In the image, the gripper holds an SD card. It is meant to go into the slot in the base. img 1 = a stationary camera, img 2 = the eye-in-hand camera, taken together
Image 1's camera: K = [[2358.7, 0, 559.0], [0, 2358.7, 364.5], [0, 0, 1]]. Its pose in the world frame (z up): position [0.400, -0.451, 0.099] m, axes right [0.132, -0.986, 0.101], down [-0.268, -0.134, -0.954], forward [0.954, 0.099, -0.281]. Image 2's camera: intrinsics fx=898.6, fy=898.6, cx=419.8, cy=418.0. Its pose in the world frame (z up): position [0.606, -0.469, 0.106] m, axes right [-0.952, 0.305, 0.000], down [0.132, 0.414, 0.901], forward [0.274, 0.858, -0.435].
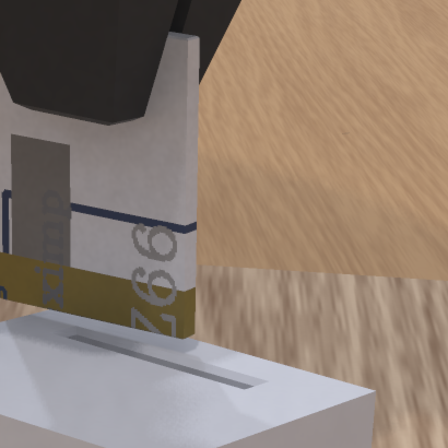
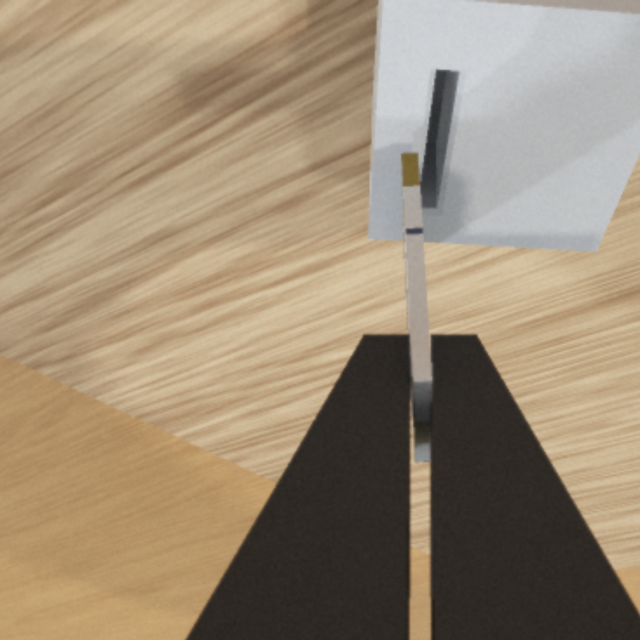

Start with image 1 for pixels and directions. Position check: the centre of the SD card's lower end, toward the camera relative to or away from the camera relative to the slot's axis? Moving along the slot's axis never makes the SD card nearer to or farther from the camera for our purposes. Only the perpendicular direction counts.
away
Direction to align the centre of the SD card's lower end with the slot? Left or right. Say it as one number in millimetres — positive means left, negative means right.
-6.7
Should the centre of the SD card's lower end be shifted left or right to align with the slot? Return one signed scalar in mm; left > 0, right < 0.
-6.7
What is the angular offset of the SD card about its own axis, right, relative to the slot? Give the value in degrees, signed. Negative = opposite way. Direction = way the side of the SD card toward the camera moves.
5
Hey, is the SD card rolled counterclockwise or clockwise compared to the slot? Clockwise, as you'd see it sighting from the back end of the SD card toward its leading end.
counterclockwise
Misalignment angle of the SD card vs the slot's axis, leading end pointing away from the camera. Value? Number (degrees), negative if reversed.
2
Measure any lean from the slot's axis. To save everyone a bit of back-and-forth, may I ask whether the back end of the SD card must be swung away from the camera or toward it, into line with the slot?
Away
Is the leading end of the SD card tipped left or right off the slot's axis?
right
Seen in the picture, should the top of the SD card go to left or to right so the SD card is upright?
right
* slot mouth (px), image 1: (157, 356)
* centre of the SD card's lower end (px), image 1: (95, 316)
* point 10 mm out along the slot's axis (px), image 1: (162, 264)
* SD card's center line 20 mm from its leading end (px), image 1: (95, 135)
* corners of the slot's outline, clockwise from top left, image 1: (59, 333), (76, 328), (259, 381), (243, 386)
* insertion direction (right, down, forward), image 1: [-0.10, 0.95, 0.28]
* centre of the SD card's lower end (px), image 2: (410, 212)
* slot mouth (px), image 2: (436, 150)
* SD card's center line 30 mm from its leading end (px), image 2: (421, 411)
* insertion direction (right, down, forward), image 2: [0.00, -0.90, 0.43]
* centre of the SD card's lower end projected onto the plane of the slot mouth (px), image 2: (410, 203)
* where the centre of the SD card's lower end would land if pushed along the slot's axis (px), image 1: (95, 329)
